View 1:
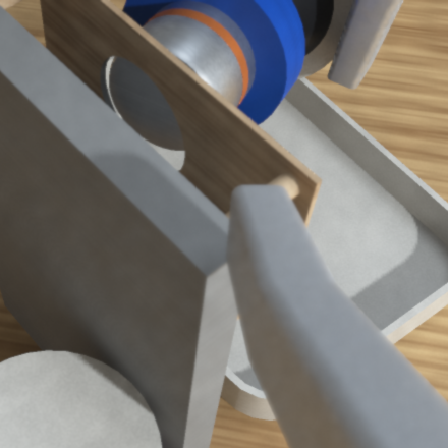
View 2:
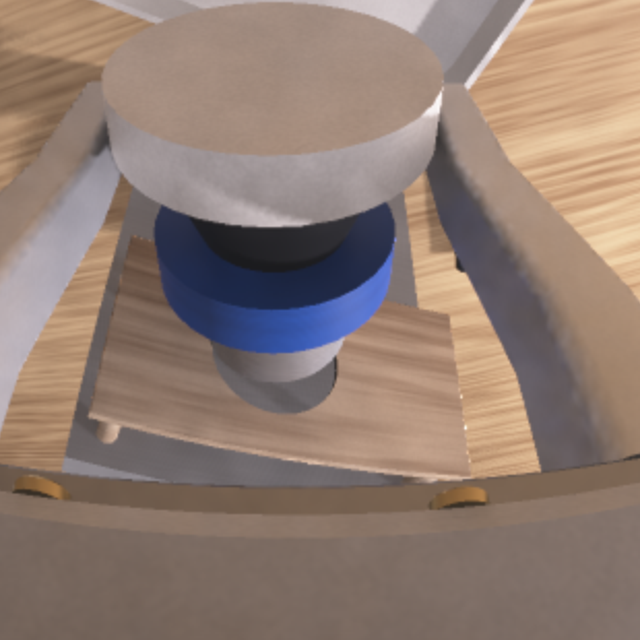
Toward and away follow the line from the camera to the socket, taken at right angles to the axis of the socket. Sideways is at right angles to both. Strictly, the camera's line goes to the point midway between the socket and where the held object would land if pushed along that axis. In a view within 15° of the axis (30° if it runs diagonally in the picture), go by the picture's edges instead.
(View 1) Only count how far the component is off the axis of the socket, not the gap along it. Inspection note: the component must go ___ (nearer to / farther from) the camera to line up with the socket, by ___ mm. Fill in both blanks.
Nearer to, 2.9 mm

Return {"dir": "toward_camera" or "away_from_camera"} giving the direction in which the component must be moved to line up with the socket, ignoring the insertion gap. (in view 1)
{"dir": "toward_camera"}

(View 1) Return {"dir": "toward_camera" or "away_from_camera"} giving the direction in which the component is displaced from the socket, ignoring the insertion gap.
{"dir": "away_from_camera"}

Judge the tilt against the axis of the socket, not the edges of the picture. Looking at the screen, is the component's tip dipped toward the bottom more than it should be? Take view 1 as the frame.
Yes

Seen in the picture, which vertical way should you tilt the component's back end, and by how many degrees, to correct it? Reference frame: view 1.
Down, 12.1°

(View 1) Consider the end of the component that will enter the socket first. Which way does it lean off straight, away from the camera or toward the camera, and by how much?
Toward the camera, 18.5°

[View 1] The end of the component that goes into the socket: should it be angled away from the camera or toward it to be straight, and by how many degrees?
Away from the camera, 18.5°
